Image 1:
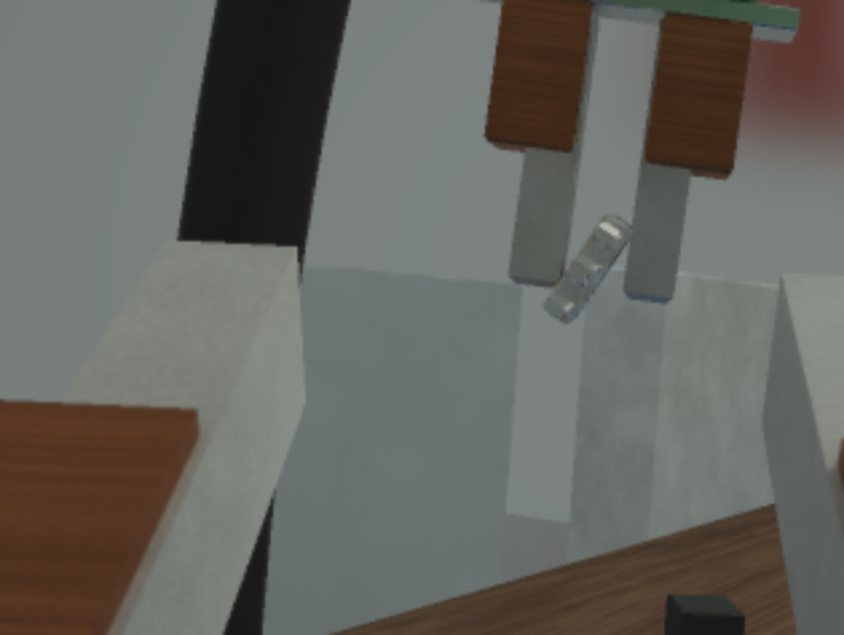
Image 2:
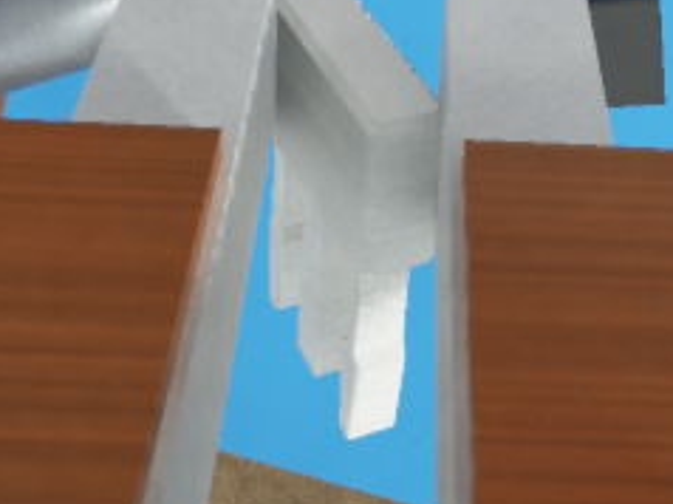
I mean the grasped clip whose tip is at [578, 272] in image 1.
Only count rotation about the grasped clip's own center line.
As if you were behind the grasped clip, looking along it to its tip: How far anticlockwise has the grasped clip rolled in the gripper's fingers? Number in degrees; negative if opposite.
+26
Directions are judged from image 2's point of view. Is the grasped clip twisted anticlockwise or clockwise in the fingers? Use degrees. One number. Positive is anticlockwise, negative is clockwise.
+26
